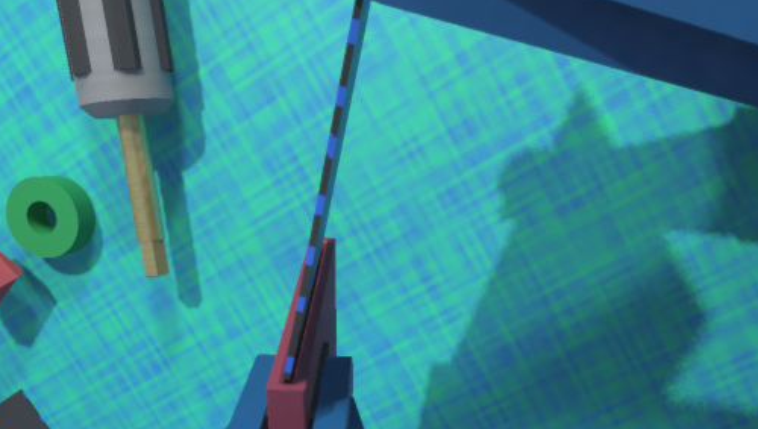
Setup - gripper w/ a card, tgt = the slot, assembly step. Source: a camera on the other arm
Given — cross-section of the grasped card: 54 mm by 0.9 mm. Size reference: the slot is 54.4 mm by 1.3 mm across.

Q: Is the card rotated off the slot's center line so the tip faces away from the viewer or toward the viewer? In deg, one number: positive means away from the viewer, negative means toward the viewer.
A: 2

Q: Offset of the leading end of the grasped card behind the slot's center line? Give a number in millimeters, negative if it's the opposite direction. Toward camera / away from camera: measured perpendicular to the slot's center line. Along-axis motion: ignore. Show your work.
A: Tip at [307, 293], slot at [308, 297]
Gap along the axis ≈ 1.4 mm
Pushed straight in, it lands at [307, 301]
Its miss has a component of 3.6 px toward the viewer
Scale that way ≈ 2.53 px/mm
Offset = 3.6 / 2.53 = 1.4 mm
=> -1.4

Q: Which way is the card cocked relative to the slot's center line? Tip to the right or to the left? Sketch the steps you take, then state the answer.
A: Tip at [307, 293]
30 mm back along its center line: [342, 116]
If it were straight, that would be at [302, 110]
The difference has a component of 39.9 px to the right
At about 6.76 px/mm, that's 39.9 / 6.76 = 5.9 mm
Its back end leans asin(5.9 / 30) = 11° that way, so its tip points to the left
=> Left
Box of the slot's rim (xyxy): [283, 242, 325, 378]
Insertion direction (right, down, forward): [-0.03, 0.88, 0.47]
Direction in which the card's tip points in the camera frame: [-0.22, 0.85, 0.47]
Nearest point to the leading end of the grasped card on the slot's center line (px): [307, 290]
